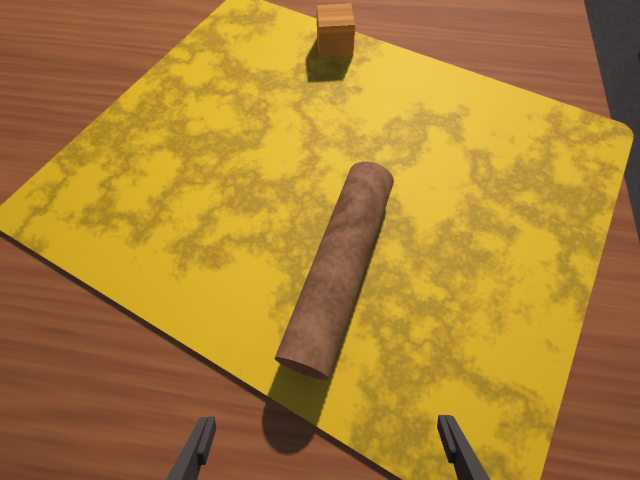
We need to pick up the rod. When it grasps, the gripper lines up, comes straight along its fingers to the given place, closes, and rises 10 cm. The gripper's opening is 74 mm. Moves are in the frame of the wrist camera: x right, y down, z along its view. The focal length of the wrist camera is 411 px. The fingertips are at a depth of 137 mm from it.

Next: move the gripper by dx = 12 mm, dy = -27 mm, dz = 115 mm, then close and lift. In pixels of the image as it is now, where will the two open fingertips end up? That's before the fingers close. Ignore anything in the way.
[282, 294] and [403, 293]

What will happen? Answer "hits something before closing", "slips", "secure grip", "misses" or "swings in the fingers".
secure grip

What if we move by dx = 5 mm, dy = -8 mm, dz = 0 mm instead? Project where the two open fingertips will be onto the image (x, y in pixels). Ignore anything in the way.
[232, 397] and [453, 395]

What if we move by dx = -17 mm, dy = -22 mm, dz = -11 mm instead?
[152, 364] and [392, 362]

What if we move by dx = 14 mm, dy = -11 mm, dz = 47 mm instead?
[274, 350] and [439, 349]

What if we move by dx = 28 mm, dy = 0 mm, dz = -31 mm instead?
[292, 473] and [577, 472]
